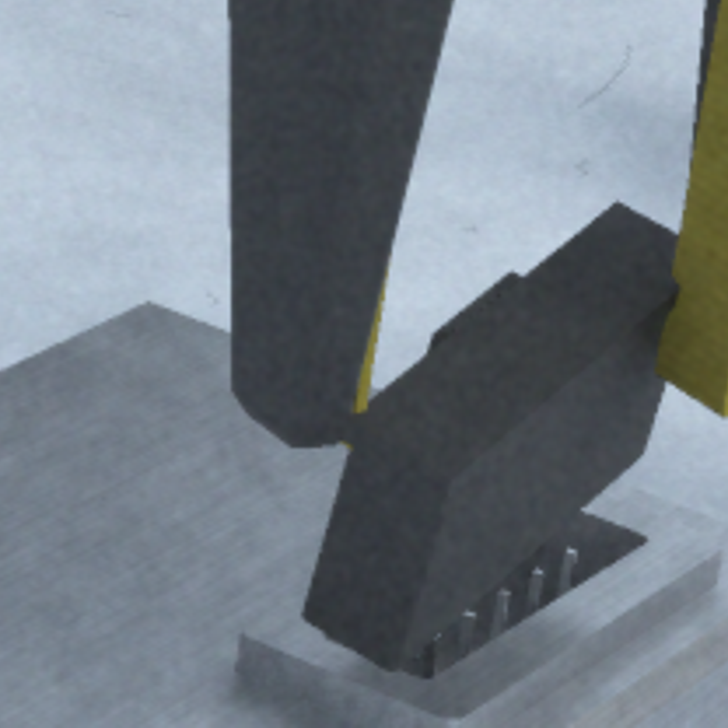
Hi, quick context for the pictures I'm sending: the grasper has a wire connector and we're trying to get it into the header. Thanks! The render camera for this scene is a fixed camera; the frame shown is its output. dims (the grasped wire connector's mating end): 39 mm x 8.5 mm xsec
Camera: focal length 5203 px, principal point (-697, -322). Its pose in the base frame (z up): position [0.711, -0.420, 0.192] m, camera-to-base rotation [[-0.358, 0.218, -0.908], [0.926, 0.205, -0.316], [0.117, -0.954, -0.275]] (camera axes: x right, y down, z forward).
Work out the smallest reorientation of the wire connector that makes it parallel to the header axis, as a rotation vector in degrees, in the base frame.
[6, -14, 0]

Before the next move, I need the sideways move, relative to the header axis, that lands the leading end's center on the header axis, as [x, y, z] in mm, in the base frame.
[-6.0, 1.4, 0.0]

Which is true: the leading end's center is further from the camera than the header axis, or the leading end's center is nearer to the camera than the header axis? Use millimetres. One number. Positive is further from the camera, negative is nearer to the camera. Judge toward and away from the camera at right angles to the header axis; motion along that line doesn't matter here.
-5.9

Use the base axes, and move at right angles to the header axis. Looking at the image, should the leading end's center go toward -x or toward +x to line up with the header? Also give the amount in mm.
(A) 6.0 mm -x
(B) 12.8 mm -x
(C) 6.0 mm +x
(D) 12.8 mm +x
A

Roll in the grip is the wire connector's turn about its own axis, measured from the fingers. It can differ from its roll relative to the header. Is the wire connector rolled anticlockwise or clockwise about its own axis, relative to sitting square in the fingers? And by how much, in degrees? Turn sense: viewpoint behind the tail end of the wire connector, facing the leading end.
anticlockwise, 28.5°

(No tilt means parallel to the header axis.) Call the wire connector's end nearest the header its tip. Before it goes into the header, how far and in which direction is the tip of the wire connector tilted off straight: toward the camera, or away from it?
14.6° away from the camera

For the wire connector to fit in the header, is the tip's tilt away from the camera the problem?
Yes

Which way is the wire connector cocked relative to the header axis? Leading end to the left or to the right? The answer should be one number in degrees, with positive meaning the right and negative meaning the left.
-4.7

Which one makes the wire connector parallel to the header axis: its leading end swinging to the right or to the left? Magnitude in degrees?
right, 4.7°

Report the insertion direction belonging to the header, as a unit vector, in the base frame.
[0.00, 0.00, -1.00]
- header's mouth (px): (490, 585)
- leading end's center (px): (476, 534)
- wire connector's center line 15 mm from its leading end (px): (522, 384)
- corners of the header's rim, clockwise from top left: (317, 636), (549, 497), (653, 538), (426, 681)
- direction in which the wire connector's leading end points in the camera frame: [-0.12, 0.85, 0.52]
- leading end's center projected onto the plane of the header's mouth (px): (461, 610)
